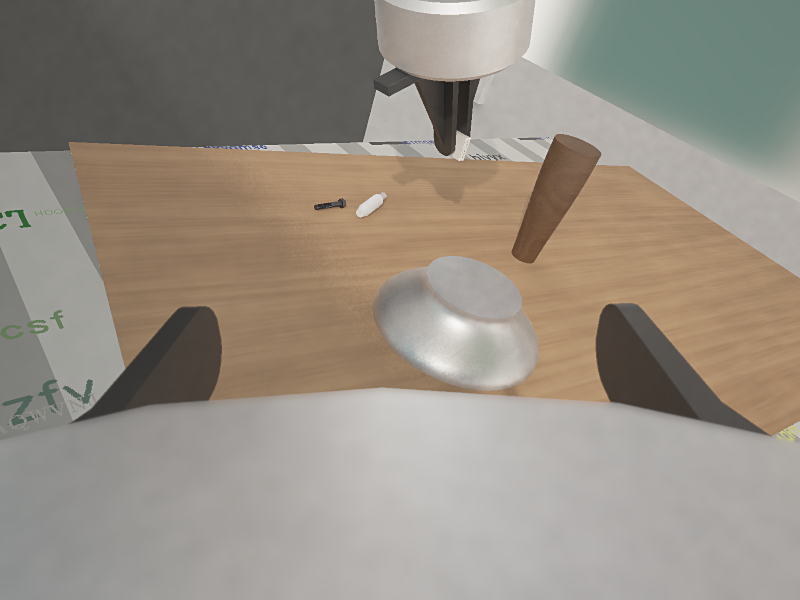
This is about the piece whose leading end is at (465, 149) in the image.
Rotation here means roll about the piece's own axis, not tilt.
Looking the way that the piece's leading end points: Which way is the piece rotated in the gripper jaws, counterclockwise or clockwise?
Counterclockwise

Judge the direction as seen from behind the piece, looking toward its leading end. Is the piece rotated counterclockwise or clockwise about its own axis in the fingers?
Counterclockwise

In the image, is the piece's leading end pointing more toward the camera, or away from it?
Toward
